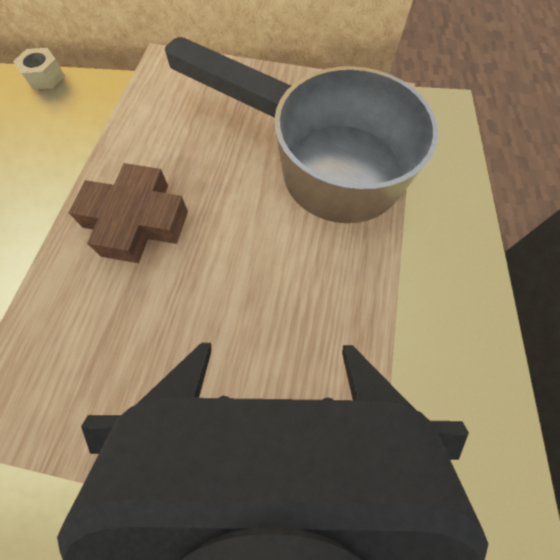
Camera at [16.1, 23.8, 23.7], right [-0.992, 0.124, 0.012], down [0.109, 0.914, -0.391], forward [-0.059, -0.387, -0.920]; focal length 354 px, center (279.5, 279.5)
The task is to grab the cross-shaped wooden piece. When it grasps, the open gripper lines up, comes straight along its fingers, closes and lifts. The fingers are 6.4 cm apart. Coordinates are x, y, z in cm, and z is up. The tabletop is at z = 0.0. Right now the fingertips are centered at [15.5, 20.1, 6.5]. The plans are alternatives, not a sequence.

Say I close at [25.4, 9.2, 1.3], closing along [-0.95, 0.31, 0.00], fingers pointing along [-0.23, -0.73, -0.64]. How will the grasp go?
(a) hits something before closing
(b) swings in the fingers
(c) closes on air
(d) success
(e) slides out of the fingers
d

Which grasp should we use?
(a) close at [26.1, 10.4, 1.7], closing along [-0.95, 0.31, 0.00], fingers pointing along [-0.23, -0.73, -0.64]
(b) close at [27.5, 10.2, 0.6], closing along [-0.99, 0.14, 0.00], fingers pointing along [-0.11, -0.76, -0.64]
(a)

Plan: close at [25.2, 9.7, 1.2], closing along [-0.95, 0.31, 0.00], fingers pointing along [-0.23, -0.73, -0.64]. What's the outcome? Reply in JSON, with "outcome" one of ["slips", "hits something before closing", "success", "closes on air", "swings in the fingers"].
{"outcome": "success"}
